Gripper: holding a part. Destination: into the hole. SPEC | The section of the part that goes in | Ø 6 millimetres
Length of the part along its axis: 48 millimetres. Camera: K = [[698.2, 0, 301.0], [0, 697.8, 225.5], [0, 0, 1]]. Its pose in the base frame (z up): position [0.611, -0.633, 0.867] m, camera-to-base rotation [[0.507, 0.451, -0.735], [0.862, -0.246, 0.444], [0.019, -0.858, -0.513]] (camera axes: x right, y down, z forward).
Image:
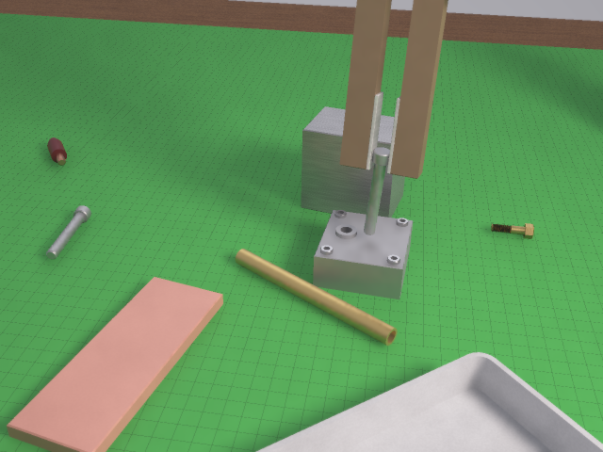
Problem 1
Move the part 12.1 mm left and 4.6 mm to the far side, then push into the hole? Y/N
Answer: No. Tilt the part's top 4° left, pivoting on its leading end. Then make that move, and push it straight in.

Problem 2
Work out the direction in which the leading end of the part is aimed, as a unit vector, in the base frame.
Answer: [-0.06, -0.04, -1.00]

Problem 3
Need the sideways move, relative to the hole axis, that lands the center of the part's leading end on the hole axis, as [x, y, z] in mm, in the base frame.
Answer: [-10.9, -7.0, 0.0]

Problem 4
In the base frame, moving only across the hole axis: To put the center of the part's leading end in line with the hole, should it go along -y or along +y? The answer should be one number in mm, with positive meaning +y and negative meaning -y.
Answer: -7.0

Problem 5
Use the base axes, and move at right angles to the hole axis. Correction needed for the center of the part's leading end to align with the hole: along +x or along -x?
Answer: -x

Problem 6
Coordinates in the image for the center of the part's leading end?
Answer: x=369, y=232

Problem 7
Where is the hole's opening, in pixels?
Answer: x=346, y=229

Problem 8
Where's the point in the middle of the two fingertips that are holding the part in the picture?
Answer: x=380, y=169

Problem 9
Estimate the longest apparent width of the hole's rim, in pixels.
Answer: 12

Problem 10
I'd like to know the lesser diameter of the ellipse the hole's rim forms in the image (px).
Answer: 6

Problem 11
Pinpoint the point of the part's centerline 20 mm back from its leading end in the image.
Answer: x=374, y=200

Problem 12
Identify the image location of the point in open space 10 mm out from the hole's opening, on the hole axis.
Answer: x=347, y=213

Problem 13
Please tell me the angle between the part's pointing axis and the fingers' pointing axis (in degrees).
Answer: 11

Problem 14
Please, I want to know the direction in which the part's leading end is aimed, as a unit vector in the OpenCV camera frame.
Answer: [-0.09, 0.84, 0.54]

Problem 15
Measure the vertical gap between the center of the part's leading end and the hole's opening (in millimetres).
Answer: 1.9

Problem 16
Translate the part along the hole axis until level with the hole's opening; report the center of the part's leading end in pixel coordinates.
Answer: x=368, y=235
